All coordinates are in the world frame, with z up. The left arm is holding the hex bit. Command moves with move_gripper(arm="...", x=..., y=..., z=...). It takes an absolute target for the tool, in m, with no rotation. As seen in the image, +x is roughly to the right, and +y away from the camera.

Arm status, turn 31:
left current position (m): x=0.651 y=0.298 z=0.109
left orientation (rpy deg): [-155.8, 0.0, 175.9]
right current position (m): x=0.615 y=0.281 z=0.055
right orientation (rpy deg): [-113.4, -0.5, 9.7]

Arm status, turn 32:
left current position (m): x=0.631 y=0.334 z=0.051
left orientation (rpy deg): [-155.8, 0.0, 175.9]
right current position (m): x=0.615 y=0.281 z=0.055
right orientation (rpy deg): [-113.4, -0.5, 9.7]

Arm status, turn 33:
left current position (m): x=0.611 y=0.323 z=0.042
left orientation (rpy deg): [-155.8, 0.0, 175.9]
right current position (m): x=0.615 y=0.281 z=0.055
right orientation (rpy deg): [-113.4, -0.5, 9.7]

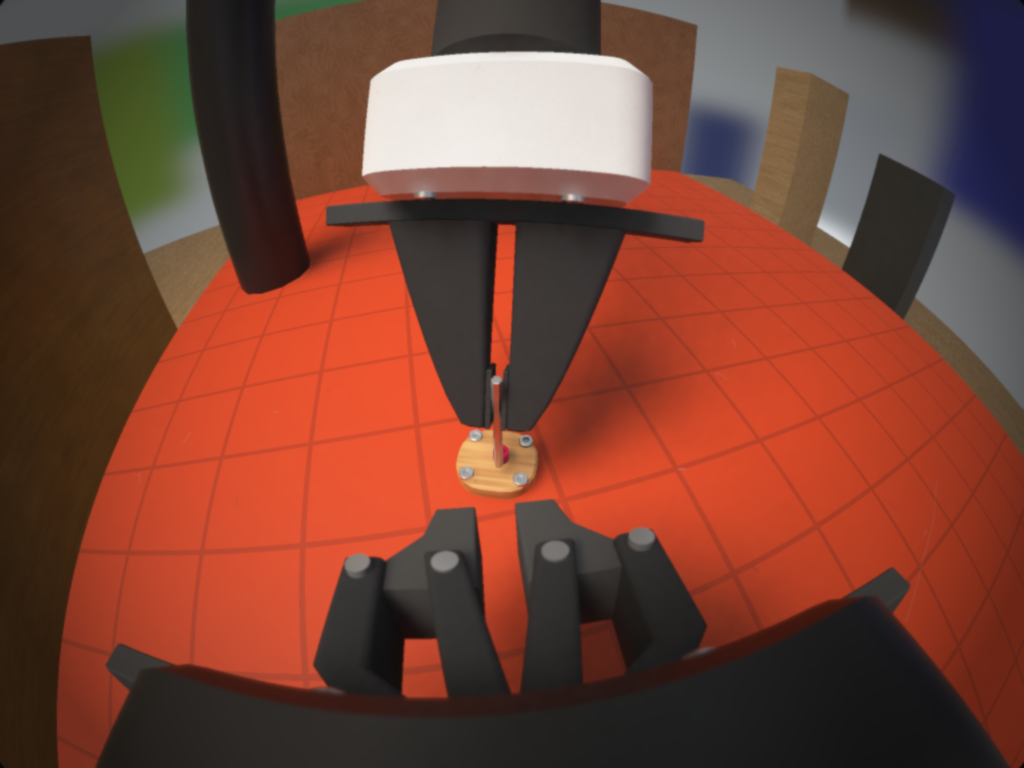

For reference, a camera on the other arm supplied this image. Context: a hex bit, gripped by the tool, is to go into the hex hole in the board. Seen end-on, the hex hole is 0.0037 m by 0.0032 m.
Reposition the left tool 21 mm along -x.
move_gripper(arm="left", x=0.590, y=0.323, z=0.042)
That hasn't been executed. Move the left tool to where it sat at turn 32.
move_gripper(arm="left", x=0.631, y=0.334, z=0.051)
